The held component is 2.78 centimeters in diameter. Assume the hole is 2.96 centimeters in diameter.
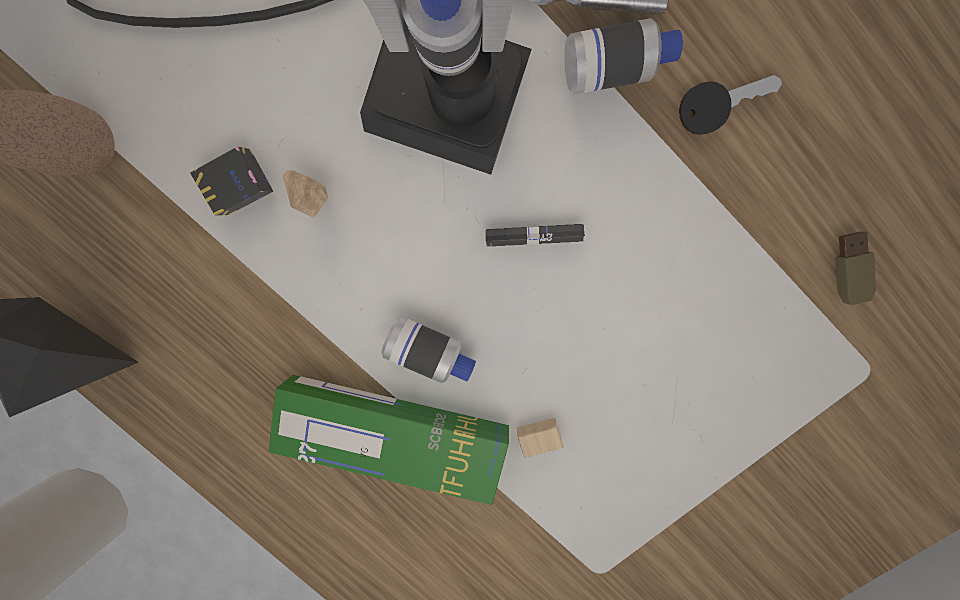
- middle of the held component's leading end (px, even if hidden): (448, 41)
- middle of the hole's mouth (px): (459, 59)
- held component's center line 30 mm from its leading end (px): (443, 12)
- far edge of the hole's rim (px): (455, 27)
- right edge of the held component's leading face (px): (476, 38)
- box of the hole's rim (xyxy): [427, 26, 491, 92]
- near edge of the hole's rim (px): (462, 92)
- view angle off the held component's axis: 17 degrees
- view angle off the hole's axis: 28 degrees
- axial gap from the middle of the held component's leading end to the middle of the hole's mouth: 12.8 mm
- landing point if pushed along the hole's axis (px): (450, 57)
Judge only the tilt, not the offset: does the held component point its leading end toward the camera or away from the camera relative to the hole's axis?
away
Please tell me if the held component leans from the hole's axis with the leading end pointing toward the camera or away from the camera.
away
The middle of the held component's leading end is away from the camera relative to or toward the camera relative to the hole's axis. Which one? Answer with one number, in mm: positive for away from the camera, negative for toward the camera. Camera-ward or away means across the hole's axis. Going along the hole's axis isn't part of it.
1.5
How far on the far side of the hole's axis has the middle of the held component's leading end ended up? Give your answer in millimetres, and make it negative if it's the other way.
1.5
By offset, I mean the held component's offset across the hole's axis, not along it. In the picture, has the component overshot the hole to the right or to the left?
It has overshot to the left.
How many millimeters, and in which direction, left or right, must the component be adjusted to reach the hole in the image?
3.9 mm, right
